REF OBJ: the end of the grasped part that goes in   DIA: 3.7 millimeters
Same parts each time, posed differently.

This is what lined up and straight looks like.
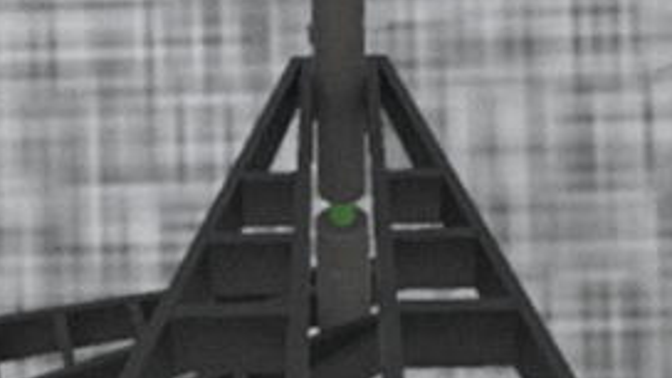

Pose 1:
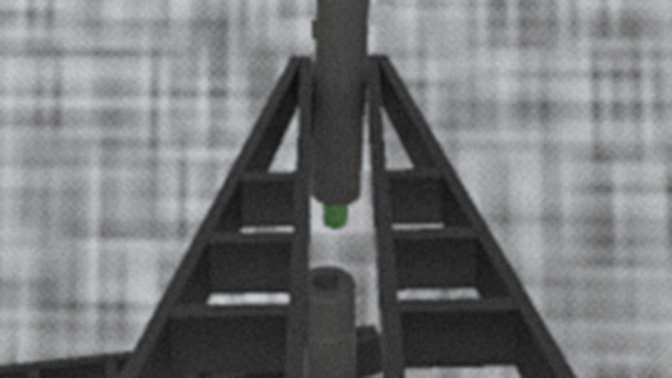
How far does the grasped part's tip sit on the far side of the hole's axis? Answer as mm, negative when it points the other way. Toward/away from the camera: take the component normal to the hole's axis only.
7.8
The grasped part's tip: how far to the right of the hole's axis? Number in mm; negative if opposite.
1.4
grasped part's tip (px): [334, 222]

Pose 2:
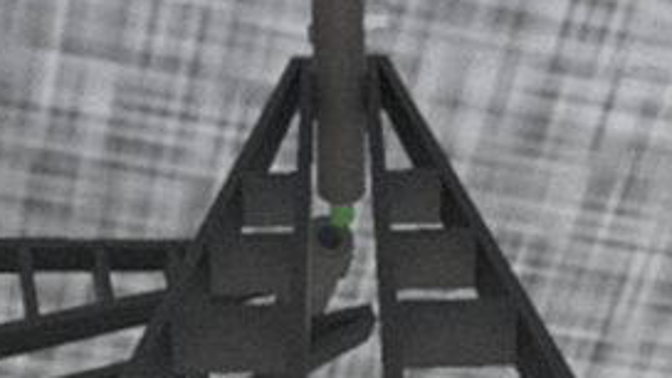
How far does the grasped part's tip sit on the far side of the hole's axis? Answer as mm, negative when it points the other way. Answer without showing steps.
1.6
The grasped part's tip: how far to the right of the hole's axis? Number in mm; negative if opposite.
0.7
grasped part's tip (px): [342, 218]

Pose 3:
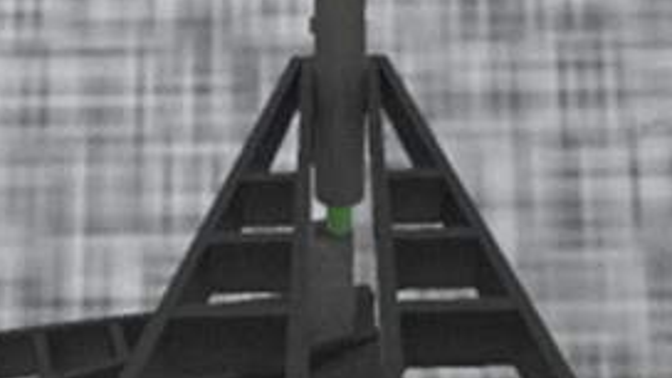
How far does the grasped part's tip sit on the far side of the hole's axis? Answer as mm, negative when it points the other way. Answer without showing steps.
-3.5
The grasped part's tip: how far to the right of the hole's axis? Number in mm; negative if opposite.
1.9
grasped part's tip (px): [339, 227]
